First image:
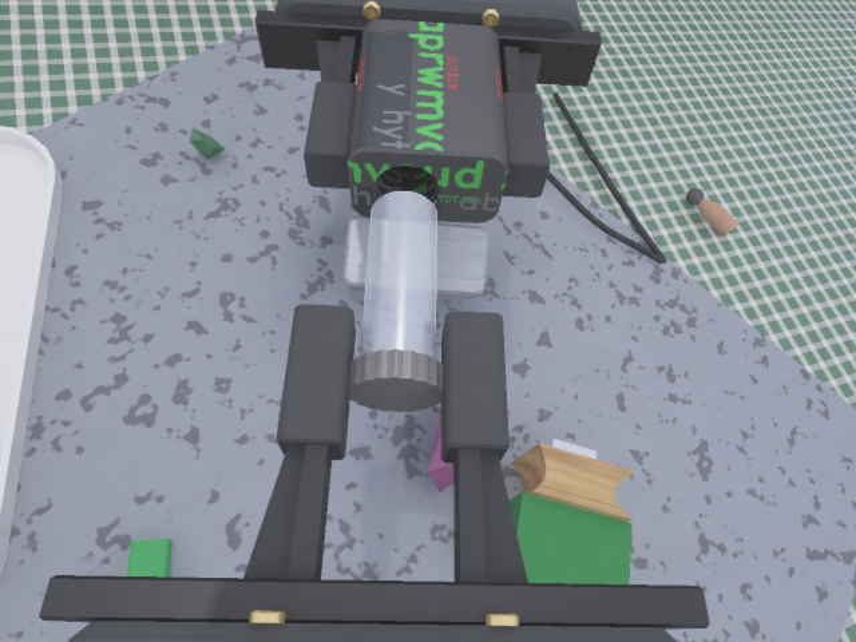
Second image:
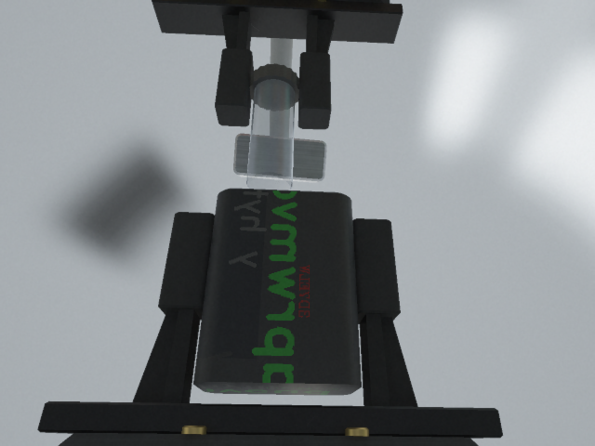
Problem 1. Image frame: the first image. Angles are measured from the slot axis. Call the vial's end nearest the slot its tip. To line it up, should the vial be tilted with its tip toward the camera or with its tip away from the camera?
Tilt it 3° with its tip away from the camera.
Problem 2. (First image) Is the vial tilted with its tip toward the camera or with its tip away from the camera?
It's tilted 3° with its tip toward the camera.
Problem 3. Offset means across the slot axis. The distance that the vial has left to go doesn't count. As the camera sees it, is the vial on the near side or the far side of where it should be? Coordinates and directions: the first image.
the near side
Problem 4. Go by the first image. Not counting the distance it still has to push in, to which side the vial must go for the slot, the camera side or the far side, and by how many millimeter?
To the far side, 5.9 mm.
